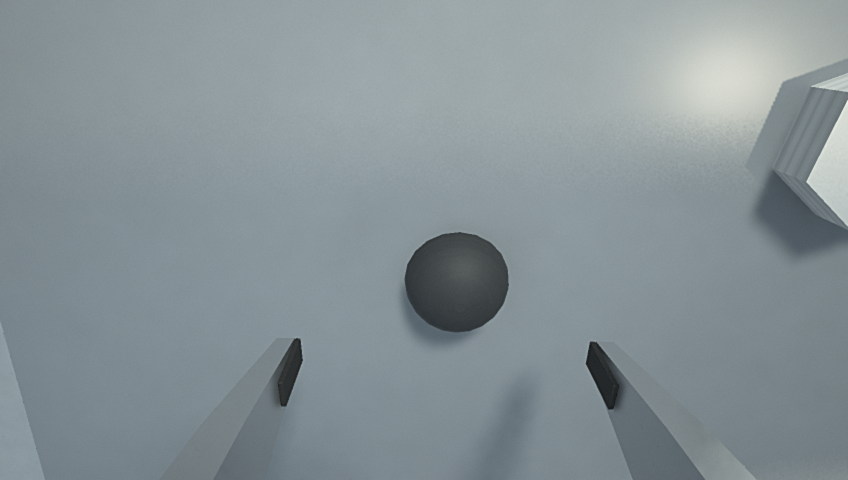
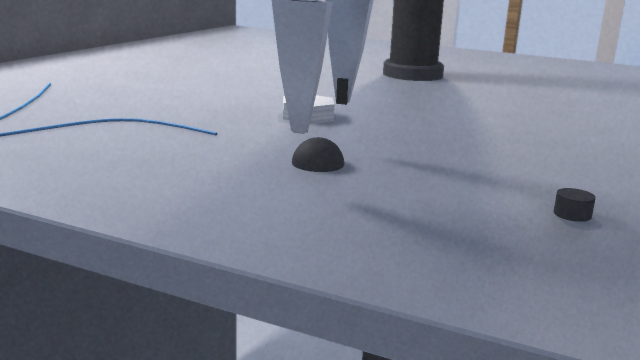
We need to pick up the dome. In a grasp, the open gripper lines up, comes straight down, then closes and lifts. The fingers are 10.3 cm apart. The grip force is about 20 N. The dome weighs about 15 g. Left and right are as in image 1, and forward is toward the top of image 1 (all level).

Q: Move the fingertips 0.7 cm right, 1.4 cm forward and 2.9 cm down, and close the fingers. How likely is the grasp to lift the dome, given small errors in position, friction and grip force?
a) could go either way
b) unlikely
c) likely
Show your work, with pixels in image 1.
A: Open fingertips: (333, 276) and (587, 279)
Their height above the table: 1.5 cm
Way in: clear.
The fingers overlap it by 0.8 cm from their tips.
They meet a corner or a slope.
That's too steep for friction to hold.
Answer: b

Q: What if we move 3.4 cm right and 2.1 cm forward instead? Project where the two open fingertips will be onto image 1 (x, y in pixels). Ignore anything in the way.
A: (394, 297) and (693, 301)

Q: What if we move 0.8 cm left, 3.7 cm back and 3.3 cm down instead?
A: (309, 370) and (535, 373)

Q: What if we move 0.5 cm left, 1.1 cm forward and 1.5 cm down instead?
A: (293, 301) and (564, 304)

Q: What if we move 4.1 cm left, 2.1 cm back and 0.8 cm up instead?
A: (190, 411) and (473, 413)

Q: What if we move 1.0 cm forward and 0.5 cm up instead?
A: (295, 333) and (596, 337)

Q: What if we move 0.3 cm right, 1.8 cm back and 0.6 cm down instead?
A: (317, 377) and (582, 380)
